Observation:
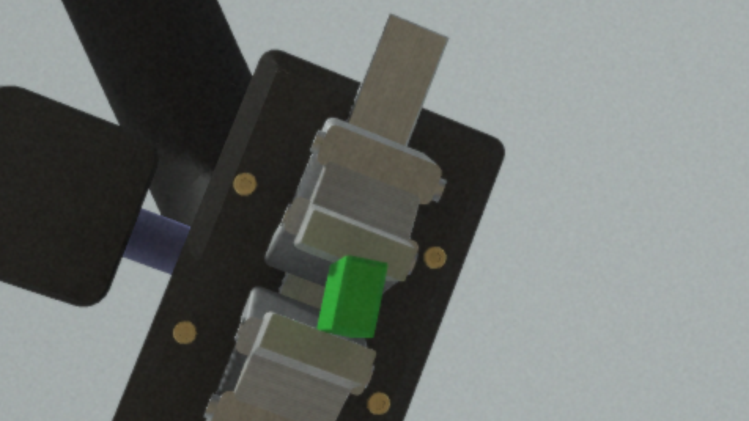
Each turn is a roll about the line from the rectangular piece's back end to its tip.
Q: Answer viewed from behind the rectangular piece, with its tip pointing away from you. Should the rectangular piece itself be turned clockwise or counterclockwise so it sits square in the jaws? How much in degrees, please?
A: 9° counterclockwise
